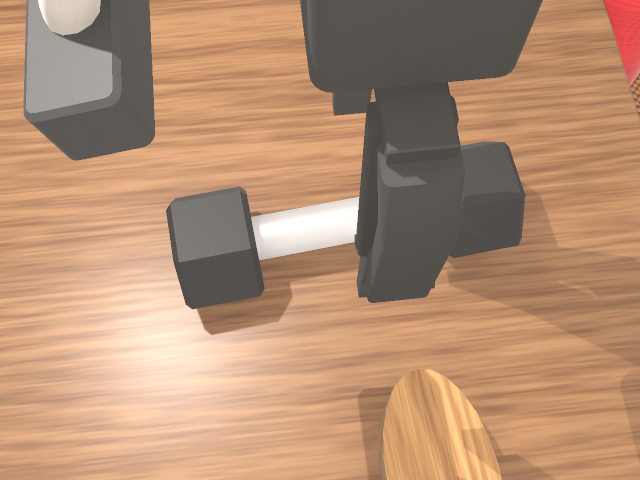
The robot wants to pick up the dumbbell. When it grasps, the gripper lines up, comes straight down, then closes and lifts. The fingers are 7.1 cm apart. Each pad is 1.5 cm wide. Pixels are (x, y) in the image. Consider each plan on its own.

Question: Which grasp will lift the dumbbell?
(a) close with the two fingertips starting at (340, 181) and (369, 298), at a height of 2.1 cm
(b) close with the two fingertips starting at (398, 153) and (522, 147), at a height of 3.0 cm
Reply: (a)
